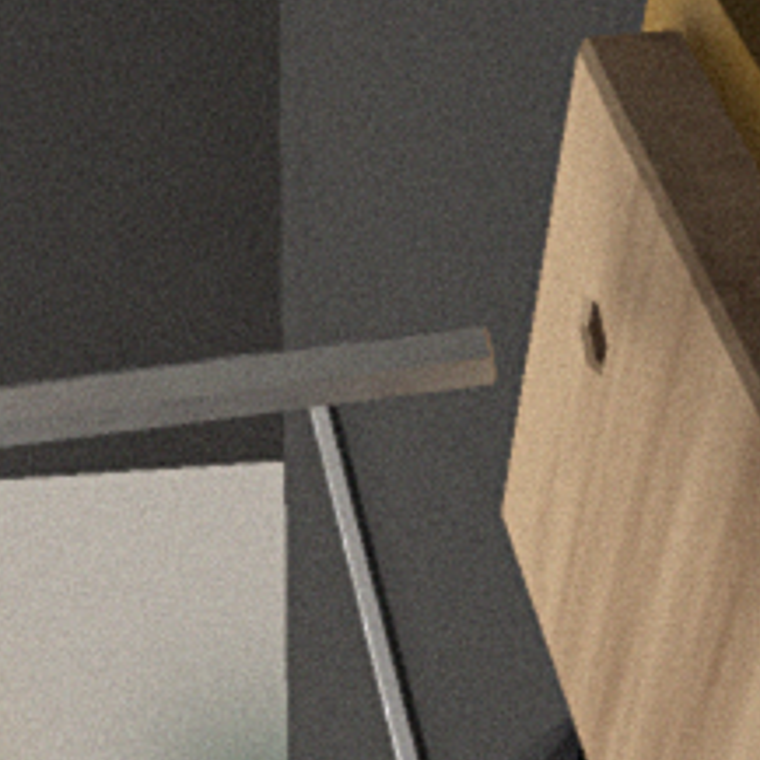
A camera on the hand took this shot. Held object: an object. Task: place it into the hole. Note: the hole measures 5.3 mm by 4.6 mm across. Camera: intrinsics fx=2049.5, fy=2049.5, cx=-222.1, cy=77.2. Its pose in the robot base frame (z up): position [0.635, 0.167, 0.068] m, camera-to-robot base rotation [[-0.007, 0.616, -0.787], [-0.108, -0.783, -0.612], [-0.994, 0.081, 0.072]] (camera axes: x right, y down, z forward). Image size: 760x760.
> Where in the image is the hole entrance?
(592, 335)
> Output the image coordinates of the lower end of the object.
(488, 353)
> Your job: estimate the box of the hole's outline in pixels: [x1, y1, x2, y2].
[581, 302, 604, 367]
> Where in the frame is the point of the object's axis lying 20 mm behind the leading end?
(216, 388)
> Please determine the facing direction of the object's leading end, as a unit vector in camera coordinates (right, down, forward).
[0.98, -0.15, -0.13]
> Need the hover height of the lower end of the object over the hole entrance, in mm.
9.3 mm
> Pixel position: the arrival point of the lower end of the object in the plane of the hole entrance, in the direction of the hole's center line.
(616, 344)
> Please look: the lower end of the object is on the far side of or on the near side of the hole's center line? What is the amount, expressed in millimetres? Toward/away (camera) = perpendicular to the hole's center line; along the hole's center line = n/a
near side, 5.3 mm
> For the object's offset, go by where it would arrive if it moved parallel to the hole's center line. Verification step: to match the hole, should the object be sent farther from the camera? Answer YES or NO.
YES
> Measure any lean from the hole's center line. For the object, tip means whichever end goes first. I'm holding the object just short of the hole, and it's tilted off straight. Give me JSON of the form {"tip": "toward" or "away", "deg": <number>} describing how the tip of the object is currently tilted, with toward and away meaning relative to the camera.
{"tip": "toward", "deg": 3.7}
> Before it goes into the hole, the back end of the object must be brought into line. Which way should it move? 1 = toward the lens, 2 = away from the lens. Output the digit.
1
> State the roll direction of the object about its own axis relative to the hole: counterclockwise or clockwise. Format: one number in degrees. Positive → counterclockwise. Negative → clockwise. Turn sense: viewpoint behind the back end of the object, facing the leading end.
10.2
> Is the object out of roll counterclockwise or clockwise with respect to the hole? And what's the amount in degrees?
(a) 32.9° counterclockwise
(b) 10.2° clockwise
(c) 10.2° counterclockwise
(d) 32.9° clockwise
c
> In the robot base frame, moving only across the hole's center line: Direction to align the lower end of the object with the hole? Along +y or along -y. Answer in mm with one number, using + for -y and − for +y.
3.3
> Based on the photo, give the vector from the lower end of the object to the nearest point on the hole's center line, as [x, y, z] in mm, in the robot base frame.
[-4.2, -3.3, 0.0]
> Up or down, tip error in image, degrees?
Up 3.5°
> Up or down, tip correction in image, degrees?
Down 3.5°
